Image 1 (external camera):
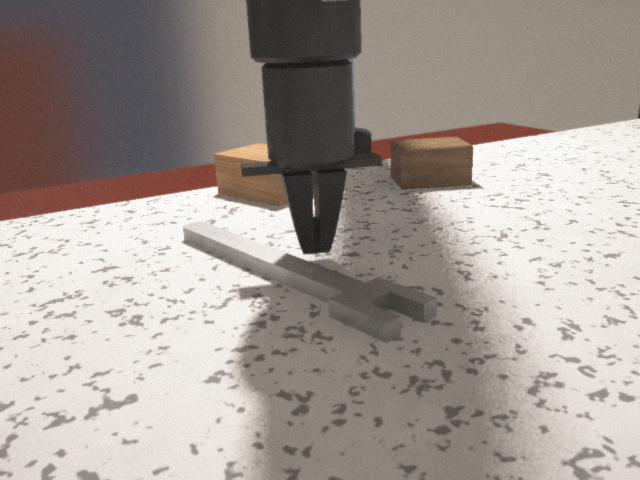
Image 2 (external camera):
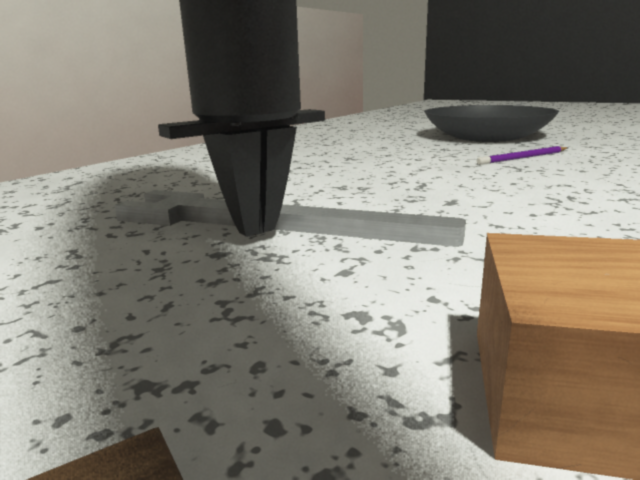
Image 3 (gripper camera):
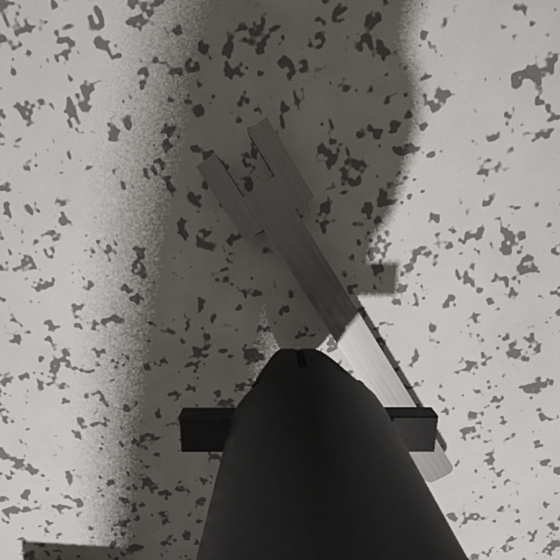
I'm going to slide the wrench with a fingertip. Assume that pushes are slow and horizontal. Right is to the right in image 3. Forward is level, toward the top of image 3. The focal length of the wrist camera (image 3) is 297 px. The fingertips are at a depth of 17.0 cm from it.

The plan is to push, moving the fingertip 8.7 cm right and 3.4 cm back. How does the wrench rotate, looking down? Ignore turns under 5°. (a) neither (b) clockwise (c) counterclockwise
c
